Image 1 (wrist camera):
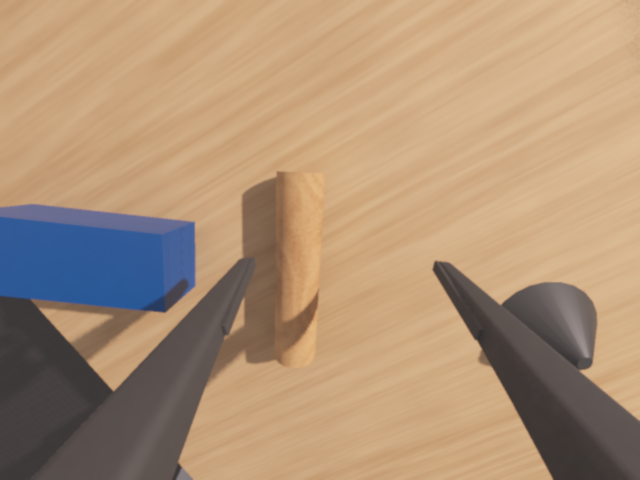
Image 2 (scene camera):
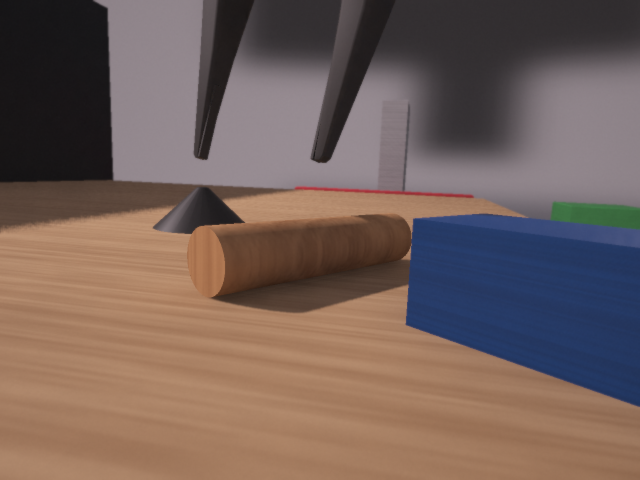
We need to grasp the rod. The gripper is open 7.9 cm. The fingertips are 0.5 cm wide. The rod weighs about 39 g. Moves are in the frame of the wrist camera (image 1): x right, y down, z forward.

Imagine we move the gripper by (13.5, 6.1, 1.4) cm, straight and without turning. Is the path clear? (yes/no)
yes

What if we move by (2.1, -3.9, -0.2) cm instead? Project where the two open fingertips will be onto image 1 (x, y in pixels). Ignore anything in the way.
(302, 173) and (483, 176)

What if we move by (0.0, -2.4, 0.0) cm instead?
(255, 208) and (432, 211)

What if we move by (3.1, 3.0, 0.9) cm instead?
(324, 322) and (488, 325)

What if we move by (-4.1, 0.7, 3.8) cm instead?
(202, 268) and (336, 270)

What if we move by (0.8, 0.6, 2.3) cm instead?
(280, 268) and (428, 271)

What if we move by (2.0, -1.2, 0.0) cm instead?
(299, 234) and (477, 237)
